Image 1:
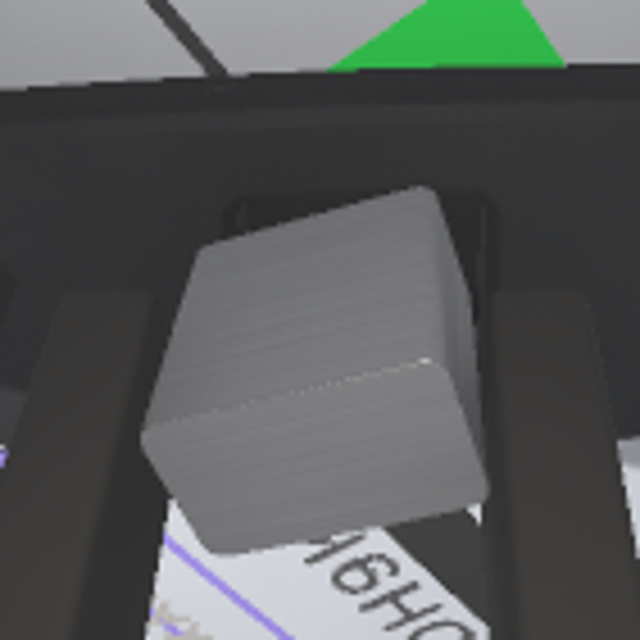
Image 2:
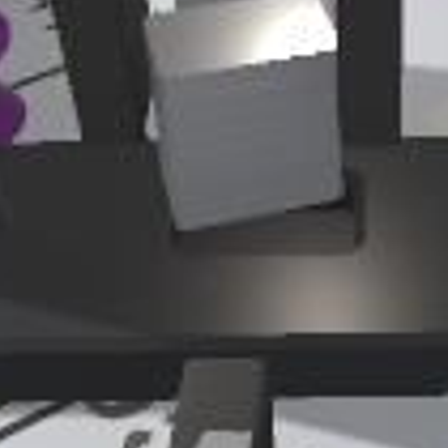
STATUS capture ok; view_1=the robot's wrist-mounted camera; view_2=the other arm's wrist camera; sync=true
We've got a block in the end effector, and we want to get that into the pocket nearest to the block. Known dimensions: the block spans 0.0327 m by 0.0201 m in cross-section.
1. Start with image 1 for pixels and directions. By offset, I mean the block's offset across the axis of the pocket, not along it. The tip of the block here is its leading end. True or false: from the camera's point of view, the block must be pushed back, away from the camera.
True

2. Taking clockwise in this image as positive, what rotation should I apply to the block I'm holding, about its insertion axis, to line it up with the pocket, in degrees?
+15°

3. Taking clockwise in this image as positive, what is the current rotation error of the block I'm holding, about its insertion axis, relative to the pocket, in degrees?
-15°

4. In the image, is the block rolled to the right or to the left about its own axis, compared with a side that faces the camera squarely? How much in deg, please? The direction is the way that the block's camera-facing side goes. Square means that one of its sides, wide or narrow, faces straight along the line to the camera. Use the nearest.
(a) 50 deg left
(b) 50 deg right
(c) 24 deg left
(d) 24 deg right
c

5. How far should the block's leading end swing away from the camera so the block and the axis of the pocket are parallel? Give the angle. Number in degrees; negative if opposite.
0

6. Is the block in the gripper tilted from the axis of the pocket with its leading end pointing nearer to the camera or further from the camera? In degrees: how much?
0 deg

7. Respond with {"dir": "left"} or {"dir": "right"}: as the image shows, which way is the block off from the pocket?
{"dir": "left"}

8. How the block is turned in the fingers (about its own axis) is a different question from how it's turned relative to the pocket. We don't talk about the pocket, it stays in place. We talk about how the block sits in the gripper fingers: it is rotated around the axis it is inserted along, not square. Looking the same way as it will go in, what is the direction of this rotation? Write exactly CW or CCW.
CCW

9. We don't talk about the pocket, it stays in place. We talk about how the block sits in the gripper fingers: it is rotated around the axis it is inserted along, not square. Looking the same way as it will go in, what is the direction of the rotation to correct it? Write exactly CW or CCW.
CW

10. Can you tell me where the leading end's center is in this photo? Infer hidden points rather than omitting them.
(334, 281)

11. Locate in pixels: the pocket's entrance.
(362, 272)

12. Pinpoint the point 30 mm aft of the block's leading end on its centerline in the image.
(319, 430)

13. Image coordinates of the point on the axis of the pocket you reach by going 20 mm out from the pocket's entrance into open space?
(357, 359)

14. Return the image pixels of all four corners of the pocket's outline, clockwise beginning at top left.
(231, 207), (486, 200), (484, 332), (248, 337)

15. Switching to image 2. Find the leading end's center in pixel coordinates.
(251, 181)

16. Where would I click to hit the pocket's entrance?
(269, 210)

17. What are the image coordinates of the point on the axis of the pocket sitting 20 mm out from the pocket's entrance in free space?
(264, 132)

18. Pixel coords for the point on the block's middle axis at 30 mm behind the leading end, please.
(242, 58)

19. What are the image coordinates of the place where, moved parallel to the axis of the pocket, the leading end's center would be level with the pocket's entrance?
(253, 202)

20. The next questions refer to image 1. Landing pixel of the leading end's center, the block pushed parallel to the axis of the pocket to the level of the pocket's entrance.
(336, 258)

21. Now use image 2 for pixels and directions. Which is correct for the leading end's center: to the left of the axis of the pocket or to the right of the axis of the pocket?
Left

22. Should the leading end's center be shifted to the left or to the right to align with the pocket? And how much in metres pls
Right, 0.0032 m
